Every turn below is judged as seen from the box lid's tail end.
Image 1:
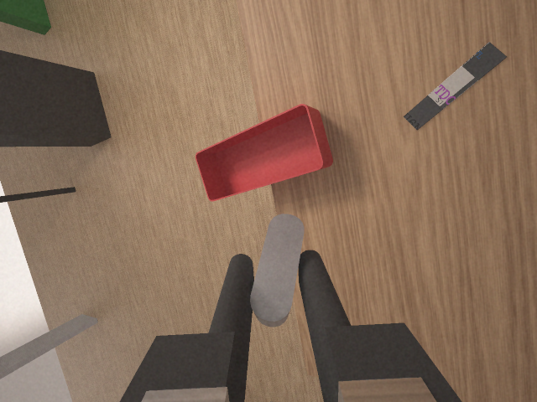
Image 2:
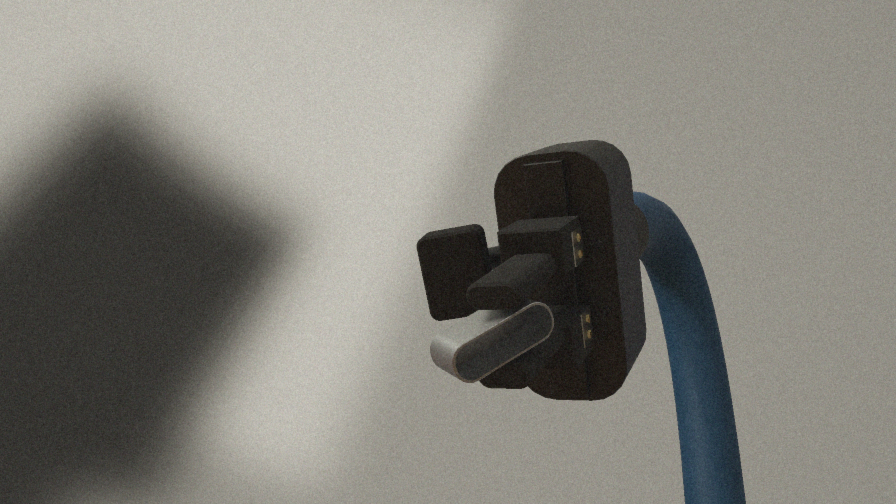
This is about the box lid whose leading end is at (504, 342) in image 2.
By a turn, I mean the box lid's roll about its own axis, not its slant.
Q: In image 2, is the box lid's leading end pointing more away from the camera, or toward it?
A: Toward

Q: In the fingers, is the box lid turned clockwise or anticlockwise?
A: Clockwise
